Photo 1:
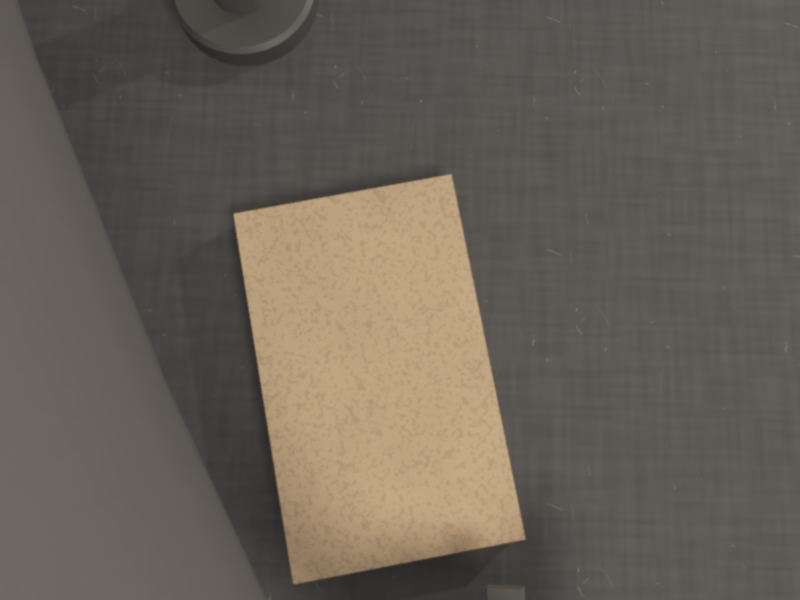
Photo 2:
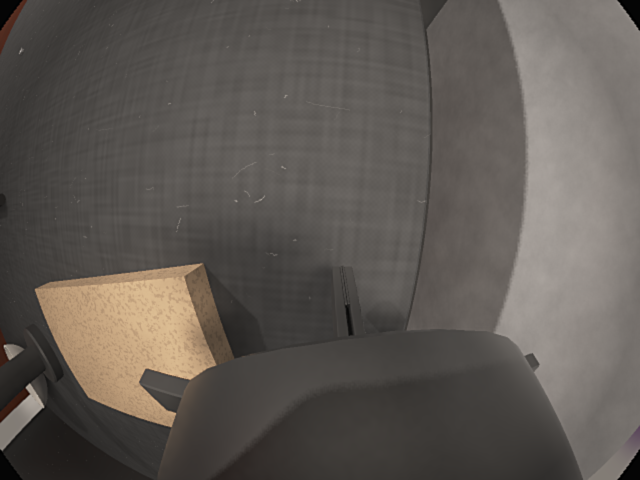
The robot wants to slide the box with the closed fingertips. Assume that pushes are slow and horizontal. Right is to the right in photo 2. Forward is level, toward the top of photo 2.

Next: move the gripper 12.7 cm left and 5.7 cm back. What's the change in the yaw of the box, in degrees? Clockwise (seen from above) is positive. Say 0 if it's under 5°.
0

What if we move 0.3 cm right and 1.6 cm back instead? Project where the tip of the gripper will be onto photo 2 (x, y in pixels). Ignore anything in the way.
[345, 310]

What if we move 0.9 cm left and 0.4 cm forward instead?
[321, 270]

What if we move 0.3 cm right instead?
[346, 279]

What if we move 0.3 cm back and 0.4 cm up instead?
[341, 288]

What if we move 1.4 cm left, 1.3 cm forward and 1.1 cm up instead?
[307, 258]

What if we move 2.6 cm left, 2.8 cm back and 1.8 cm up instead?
[281, 353]
